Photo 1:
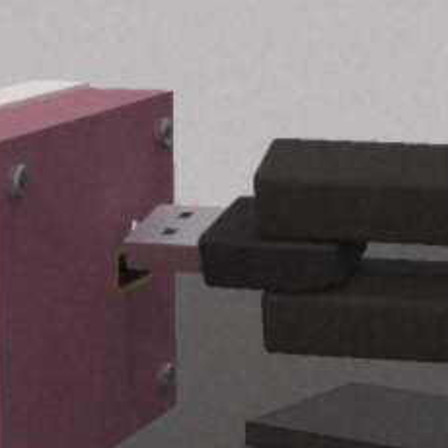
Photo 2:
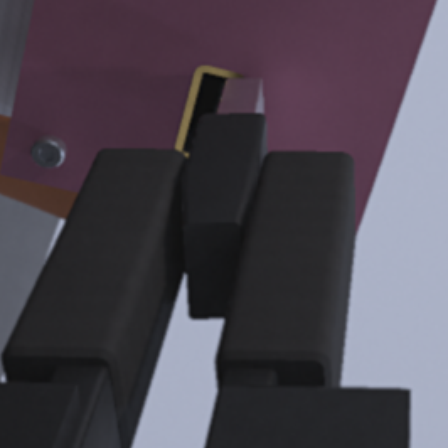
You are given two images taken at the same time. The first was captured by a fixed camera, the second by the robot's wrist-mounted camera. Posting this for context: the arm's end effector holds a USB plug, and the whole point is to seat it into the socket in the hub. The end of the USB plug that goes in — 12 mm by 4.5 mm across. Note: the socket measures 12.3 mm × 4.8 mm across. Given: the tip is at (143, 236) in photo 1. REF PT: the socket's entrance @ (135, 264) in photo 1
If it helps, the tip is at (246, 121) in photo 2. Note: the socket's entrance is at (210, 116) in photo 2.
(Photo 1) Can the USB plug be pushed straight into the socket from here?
Not yet. Swing the USB plug's back end 6° farther from the camera, pivoting on its tip. Roll it 16° clockwise, as seen from its back end. Move the USB plug 4.0 mm down in the image and 2.7 mm farther from the camera. Then push it straight in.
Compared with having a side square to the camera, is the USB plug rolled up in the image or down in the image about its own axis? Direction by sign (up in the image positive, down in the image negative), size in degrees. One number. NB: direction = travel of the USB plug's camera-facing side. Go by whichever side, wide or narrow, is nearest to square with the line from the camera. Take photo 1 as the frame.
-27
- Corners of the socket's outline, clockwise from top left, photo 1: (118, 255), (150, 240), (151, 273), (118, 289)
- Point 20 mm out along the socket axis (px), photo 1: (270, 272)
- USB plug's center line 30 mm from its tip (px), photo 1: (343, 247)
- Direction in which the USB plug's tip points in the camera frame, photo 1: [-0.92, -0.03, 0.39]
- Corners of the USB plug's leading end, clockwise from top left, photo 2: (225, 77), (262, 76), (265, 164), (229, 165)
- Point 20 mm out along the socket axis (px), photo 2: (178, 216)
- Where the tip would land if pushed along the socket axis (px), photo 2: (248, 113)
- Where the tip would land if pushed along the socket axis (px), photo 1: (129, 235)
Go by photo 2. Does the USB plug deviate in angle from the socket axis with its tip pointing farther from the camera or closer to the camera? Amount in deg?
Farther, 6°
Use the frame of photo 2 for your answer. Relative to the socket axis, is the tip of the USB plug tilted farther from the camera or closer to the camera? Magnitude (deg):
Farther, 6°
